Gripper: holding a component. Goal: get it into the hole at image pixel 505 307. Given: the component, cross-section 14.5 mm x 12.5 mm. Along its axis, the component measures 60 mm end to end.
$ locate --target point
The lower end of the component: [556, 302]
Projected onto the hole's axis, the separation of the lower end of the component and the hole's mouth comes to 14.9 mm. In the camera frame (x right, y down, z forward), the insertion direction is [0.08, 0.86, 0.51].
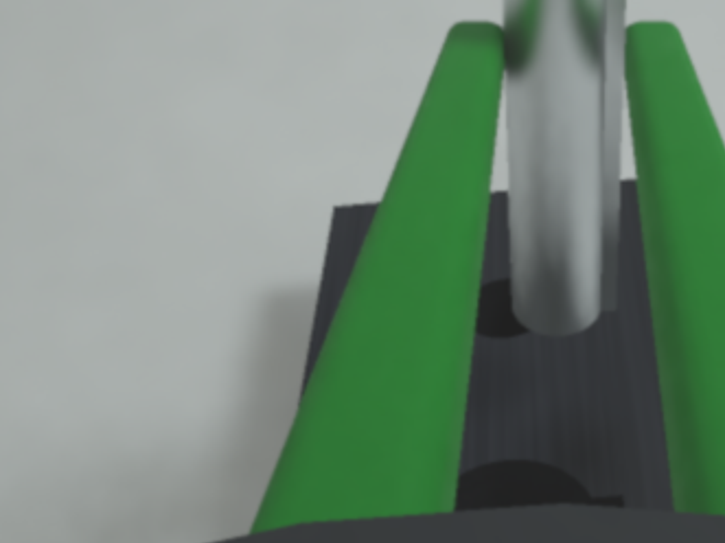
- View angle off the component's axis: 44 degrees
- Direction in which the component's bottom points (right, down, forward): [0.00, 0.81, 0.59]
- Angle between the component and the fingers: 75 degrees
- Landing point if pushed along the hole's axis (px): [565, 380]
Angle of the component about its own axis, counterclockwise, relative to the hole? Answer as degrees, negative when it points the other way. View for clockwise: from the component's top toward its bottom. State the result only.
-3
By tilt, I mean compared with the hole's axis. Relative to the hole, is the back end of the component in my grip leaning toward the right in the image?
Yes
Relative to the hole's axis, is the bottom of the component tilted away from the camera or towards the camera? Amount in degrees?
5 degrees away
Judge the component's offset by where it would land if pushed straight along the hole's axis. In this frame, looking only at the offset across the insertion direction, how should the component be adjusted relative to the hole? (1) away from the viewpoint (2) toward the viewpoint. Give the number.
1
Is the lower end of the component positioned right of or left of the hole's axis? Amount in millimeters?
7.6 mm right
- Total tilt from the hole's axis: 7 degrees
